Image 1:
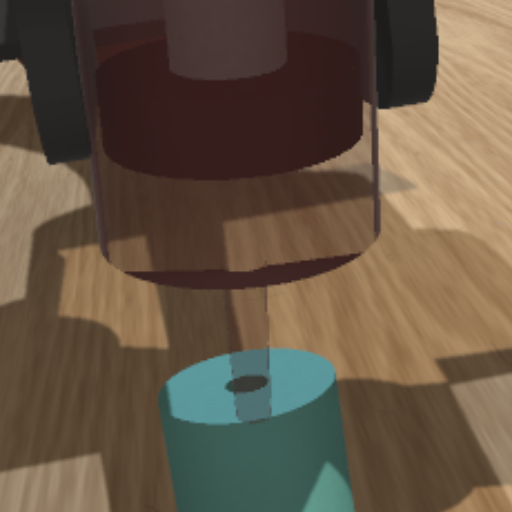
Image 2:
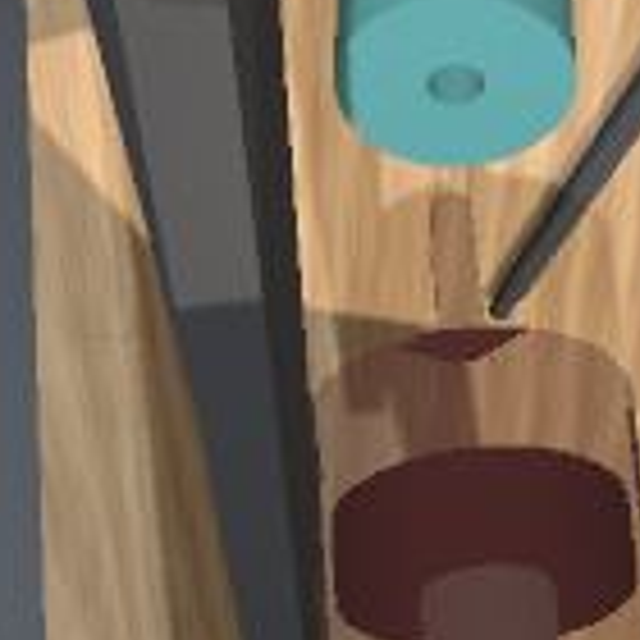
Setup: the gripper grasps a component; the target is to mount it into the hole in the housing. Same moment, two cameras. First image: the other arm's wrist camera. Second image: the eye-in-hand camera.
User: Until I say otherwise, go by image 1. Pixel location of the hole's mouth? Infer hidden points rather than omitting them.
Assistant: (246, 383)
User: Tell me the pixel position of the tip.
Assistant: (253, 414)
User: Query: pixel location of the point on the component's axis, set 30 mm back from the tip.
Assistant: (230, 89)
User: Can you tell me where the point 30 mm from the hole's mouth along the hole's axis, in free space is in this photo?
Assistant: (198, 80)
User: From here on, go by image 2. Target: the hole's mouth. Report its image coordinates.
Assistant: (455, 85)
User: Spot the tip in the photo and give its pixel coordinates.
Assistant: (449, 203)
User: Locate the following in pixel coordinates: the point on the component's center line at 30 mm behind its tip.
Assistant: (484, 564)
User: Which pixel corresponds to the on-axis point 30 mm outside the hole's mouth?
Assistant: (463, 433)
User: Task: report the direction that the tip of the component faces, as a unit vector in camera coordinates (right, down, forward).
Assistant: [-0.07, -0.92, 0.38]
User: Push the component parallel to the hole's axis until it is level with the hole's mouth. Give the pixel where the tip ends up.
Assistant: (449, 187)
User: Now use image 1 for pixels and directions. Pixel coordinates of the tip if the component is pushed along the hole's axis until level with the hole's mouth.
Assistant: (256, 430)
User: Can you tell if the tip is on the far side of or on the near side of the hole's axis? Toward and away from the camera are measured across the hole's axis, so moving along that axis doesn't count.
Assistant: near side
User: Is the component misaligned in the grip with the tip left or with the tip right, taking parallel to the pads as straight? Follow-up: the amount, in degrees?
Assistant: left, 4°
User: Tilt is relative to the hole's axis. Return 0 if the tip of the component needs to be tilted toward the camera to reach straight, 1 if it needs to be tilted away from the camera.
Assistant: 0
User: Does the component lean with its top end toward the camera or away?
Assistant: toward
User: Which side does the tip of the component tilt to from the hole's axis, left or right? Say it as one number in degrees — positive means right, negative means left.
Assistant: -4
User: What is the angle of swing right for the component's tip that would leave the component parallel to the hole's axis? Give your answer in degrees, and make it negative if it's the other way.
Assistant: 4
